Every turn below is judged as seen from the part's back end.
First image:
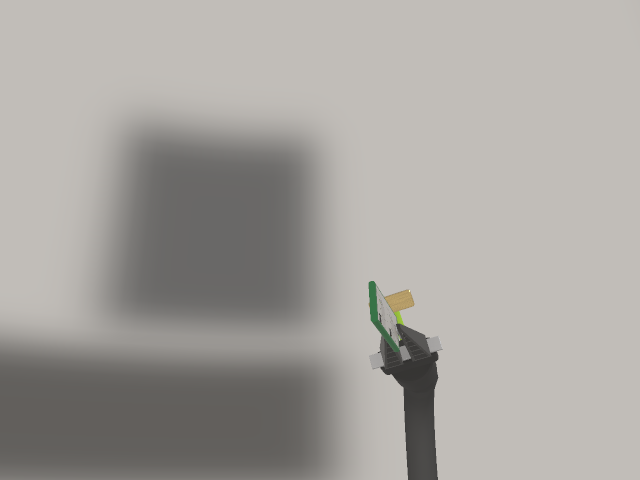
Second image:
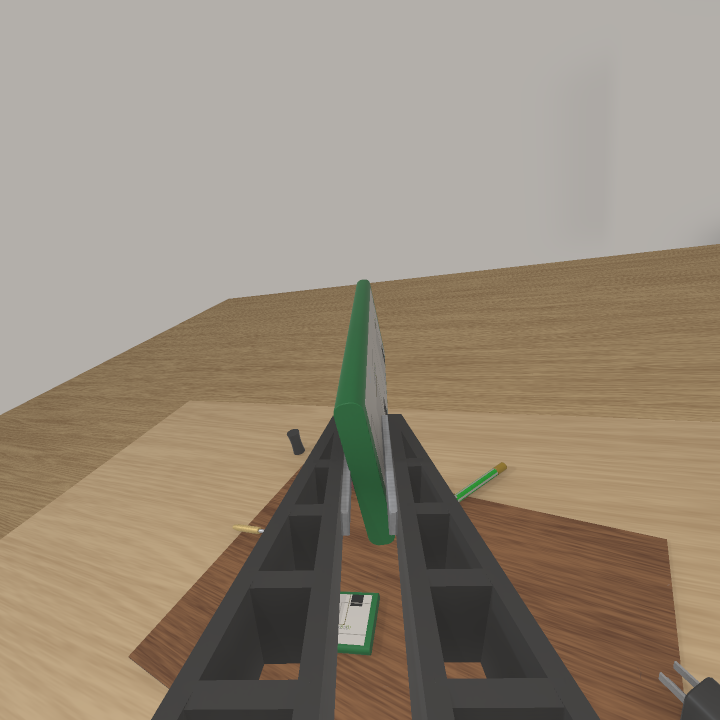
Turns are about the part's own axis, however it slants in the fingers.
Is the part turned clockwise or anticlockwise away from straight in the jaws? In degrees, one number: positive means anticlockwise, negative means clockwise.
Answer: 11
